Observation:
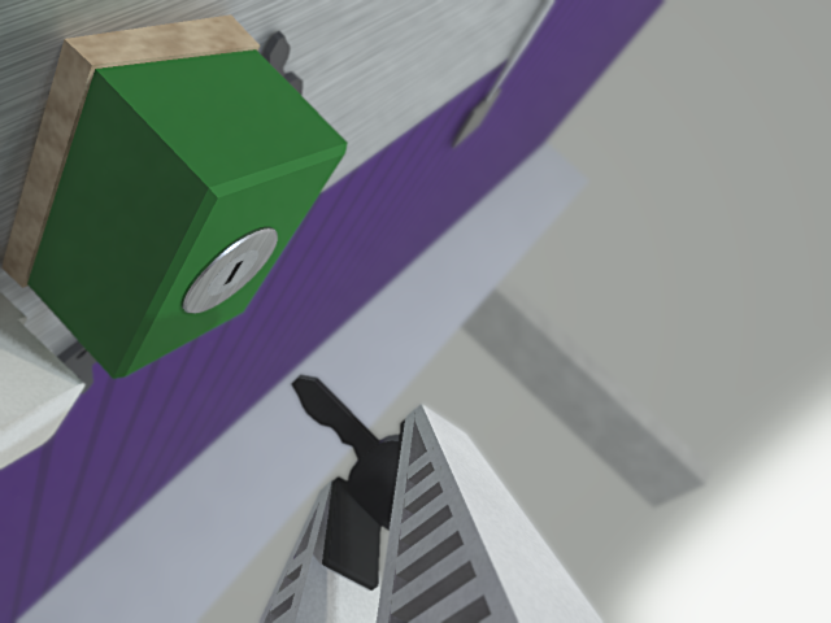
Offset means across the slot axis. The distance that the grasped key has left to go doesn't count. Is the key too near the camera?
No

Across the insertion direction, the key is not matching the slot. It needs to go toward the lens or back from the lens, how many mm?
Toward the lens, 3 mm.

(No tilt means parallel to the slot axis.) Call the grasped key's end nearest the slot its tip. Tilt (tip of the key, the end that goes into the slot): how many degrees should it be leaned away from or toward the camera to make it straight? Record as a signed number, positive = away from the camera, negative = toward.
8°

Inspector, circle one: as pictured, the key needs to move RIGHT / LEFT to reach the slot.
Right

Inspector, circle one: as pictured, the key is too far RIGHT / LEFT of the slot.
Left

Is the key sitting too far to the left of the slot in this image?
Yes
